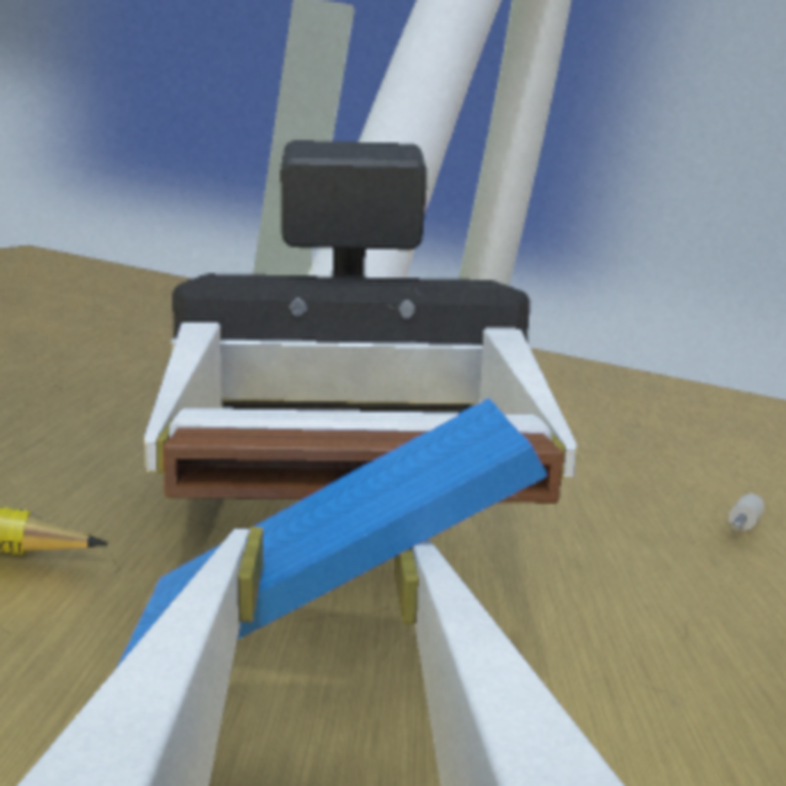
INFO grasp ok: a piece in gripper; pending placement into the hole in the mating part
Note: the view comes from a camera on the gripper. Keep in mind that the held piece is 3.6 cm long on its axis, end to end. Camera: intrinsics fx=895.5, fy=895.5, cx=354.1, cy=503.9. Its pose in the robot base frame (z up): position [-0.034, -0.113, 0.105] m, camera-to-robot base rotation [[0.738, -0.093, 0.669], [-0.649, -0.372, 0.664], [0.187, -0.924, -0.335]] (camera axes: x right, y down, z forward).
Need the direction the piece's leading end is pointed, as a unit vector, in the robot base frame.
[0.65, 0.76, -0.05]

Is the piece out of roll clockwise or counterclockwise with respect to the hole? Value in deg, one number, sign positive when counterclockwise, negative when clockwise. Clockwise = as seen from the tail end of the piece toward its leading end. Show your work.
Across its leading end, its midline runs from (168, 588) to (495, 409)
Matched to the hole, that would run from (137, 498) to (514, 504)
So it's rolled about 31° counterclockwise
Answer: 31

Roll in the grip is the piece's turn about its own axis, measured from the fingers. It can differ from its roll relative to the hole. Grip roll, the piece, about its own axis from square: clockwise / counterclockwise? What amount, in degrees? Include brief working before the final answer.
Across its leading end, its midline runs from (168, 588) to (495, 409)
Square in the fingers, that would run from (137, 498) to (514, 504)
So it's rolled about 31° counterclockwise
Answer: Counterclockwise, 31°

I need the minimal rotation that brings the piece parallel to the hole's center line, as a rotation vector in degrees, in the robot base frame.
[0, 0, 0]

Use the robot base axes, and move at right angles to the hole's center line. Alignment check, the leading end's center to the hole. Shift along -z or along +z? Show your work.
Move right ≈ 7.0 mm, along [0.75, -0.62, 0.23]
Move farther from the camera ≈ -3.8 mm, along [0.14, -0.18, -0.97]
z: 7.0 × 0.23 + -3.8 × -0.97 = 5.3 mm
Answer: +z

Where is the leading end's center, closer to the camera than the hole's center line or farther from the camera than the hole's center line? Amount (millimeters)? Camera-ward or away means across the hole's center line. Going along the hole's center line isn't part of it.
Farther, 3.8 mm

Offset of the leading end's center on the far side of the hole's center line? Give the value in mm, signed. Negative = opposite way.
3.8
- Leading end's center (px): (327, 501)
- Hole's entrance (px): (363, 475)
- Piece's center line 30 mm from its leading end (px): (326, 559)
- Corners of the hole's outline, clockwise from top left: (175, 457), (551, 464), (548, 492), (176, 486)
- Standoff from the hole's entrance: 3.0 mm
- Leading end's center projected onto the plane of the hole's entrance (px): (327, 496)
